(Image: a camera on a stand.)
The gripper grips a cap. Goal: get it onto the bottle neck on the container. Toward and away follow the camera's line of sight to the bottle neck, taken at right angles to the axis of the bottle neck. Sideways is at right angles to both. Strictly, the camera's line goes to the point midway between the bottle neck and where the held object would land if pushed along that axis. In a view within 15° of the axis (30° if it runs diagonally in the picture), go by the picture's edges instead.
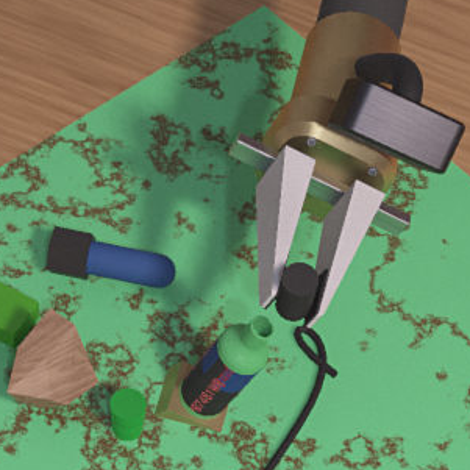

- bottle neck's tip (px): [262, 327]
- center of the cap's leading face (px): [292, 305]
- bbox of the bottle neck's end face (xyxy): [250, 315, 274, 339]
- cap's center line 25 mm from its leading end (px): [299, 280]
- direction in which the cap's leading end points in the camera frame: [-0.04, 0.27, 0.96]
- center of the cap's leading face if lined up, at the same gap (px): [282, 304]
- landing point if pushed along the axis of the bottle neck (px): [272, 327]

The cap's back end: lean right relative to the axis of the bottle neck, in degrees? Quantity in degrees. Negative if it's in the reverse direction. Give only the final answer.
-12

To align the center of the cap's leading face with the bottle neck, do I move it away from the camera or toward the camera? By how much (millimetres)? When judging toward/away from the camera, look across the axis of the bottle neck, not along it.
toward, 4.1 mm

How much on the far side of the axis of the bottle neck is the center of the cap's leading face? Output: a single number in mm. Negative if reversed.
4.1

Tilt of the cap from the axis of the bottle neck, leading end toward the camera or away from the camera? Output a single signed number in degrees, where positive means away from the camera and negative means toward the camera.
15

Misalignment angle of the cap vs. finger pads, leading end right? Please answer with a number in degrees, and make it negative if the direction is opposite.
17

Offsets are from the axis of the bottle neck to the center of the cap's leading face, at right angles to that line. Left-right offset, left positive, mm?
-3.9 mm
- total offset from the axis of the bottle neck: 5.7 mm
